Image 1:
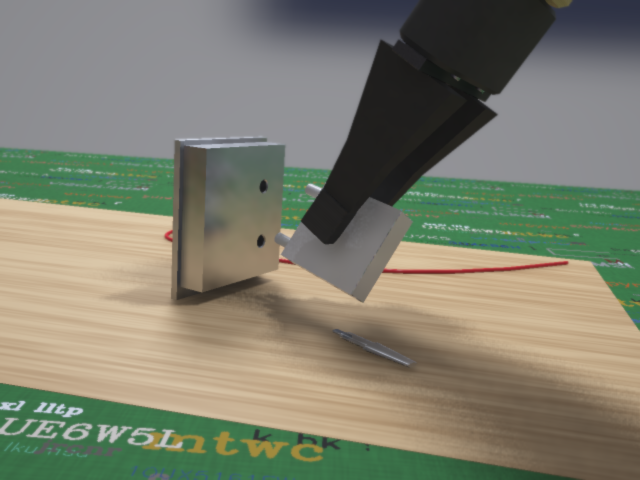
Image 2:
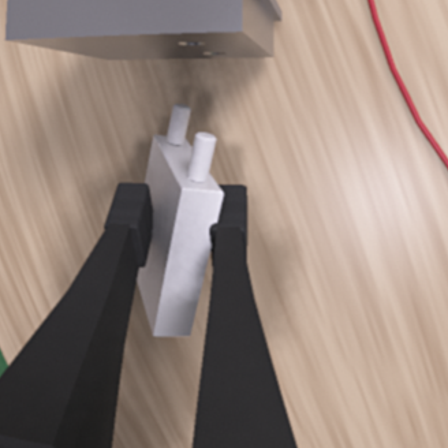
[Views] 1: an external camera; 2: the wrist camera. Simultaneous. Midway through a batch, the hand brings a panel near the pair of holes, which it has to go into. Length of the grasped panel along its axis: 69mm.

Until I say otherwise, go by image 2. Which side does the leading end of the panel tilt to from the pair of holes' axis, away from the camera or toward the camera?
Toward
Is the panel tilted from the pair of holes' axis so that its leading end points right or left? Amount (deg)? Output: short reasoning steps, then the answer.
Leading end at (193, 119)
50 mm back along its center line: (165, 252)
If it were straight, that would be at (195, 267)
The difference has a component of 30.2 px left
At about 2.9 px/mm, that's 30.2 / 2.9 = 10.4 mm
Its tail end leans asin(10.4 / 50) = 12° that way, so its leading end points right
Final answer: Right, 12°
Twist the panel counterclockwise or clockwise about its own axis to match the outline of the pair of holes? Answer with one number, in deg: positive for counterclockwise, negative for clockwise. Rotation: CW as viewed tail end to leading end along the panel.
30
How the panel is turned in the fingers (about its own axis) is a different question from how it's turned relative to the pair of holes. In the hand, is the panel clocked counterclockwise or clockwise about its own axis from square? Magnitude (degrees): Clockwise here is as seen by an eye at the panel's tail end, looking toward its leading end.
Clockwise, 21°
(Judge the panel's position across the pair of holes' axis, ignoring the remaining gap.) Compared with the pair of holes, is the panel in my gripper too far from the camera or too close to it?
It's too close to the camera.
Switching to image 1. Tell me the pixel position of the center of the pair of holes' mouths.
(262, 214)
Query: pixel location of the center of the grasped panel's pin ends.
(293, 213)
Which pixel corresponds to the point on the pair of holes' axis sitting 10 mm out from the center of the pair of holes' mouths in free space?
(276, 216)
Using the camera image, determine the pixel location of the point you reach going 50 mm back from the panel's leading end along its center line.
(355, 244)
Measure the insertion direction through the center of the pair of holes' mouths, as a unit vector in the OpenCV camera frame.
[-0.84, -0.17, 0.52]
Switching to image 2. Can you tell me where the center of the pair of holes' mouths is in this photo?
(204, 48)
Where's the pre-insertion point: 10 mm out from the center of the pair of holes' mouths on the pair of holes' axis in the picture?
(204, 79)
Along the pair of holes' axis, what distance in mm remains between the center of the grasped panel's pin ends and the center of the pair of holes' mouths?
23.1 mm
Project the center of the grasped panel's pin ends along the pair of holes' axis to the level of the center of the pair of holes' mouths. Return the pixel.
(193, 47)
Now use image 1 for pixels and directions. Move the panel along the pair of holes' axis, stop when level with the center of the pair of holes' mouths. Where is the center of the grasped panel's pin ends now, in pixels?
(260, 207)
